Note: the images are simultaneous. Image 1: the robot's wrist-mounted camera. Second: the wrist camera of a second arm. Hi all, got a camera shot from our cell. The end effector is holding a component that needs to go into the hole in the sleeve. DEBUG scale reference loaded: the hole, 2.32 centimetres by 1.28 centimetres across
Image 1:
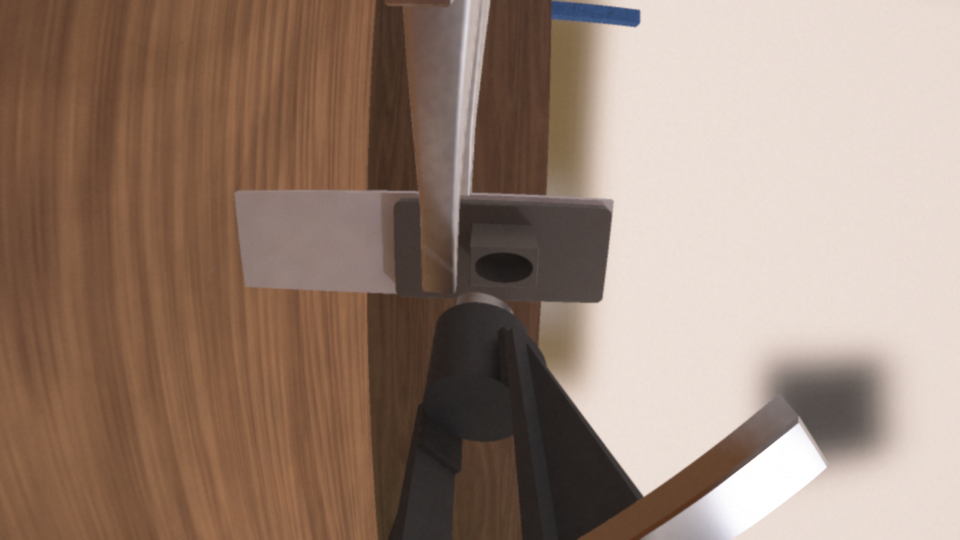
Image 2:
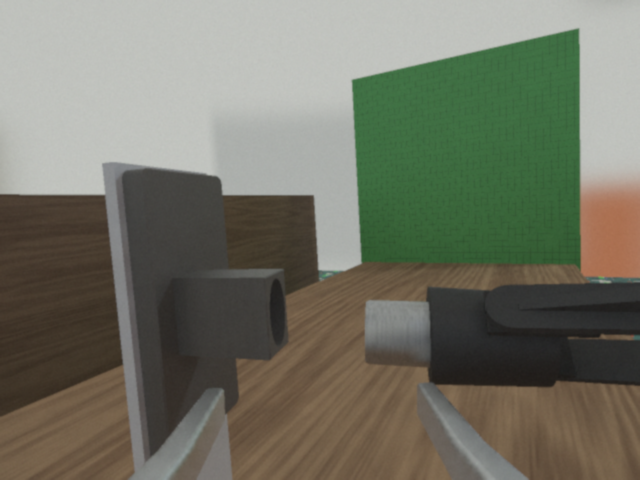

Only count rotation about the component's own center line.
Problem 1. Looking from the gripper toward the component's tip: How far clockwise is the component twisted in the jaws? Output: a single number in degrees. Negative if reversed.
-26
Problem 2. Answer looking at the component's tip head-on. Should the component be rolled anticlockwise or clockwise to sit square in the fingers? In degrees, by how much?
26 degrees anticlockwise
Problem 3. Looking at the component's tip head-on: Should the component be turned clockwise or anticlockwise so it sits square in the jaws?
Anticlockwise
